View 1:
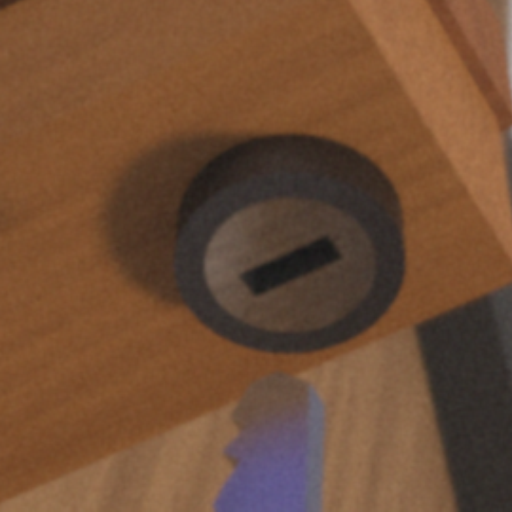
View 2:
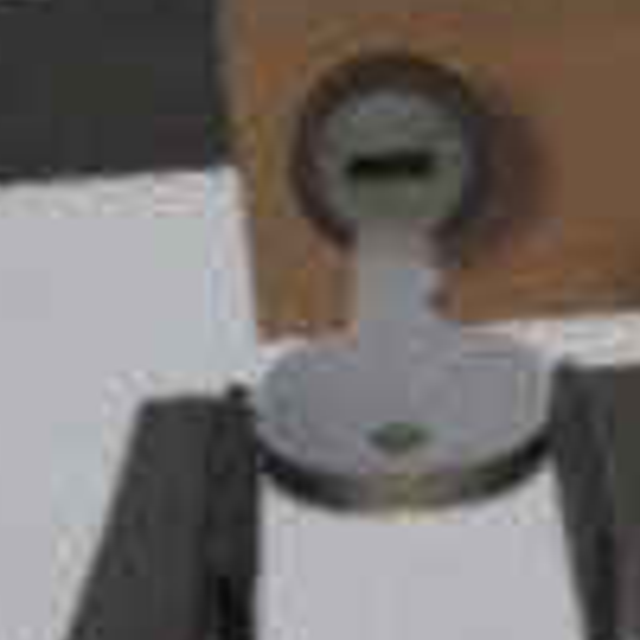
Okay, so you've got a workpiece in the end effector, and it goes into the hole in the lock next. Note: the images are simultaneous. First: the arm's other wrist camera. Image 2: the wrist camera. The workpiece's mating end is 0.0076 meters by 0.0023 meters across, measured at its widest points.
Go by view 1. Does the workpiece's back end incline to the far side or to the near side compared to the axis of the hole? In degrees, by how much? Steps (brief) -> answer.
If it were straight, the workpiece would be seen about 43° from end-on
It's seen about 37° from end-on
Its back end leans 43 - 37 = 6° to the near side, so its tip points to the far side
So: 6° to the near side

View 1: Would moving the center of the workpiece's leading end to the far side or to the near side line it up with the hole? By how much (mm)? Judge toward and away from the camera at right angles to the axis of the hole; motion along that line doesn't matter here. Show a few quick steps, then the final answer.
View 1: tip at [271, 388], hole at [290, 266]
View 2: tip at [404, 228], hole at [390, 166]
Let g be the gap along the axis, d the offset away from view 1's camera, and s the offset to the right in view 1
s ≈ -1.3 mm
In view 1 it looks 8.8 mm out along the axis: 0.63 g + 0.78 d + 0.01 s = 8.8
In view 2 it looks 5.1 mm out along the axis: 0.3 g - 0.86 d - 0.41 s = 5.1
Solving: g = 14.4 mm, d = -0.3 mm
So: 0.3 mm to the far side

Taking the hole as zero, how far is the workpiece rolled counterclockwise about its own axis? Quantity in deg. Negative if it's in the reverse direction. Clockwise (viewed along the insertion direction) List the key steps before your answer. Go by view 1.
Across its tip, its midline runs from [257, 394] to [285, 382]
Matched to the hole, that would run from [257, 394] to [285, 381]
So it's rolled about 1° clockwise
So: -1

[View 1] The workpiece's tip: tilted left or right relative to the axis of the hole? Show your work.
Tip at [271, 388]
10 mm back along its center line: [265, 479]
If it were straight, that would be at [269, 489]
The difference has a component of 4.3 px left
At about 14.79 px/mm, that's 4.3 / 14.79 = 0.3 mm
Its back end leans asin(0.3 / 10) = 2° that way, so its tip points right
So: Right

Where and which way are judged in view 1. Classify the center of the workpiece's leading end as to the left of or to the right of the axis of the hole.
Left

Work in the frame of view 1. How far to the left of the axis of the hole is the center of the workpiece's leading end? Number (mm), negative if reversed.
1.3
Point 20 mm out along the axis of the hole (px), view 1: [289, 446]
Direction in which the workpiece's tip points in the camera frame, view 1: [-0.06, -0.43, 0.90]
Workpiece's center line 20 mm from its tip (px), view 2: [404, 342]
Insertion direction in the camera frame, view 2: [-0.01, -0.37, 0.93]
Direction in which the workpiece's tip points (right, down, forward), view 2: [0.00, -0.46, 0.89]
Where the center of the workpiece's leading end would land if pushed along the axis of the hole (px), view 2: [403, 175]
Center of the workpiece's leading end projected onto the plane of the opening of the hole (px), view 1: [273, 262]

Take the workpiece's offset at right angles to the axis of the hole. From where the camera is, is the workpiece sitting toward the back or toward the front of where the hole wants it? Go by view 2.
back

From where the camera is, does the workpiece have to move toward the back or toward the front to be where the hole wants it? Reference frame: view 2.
front
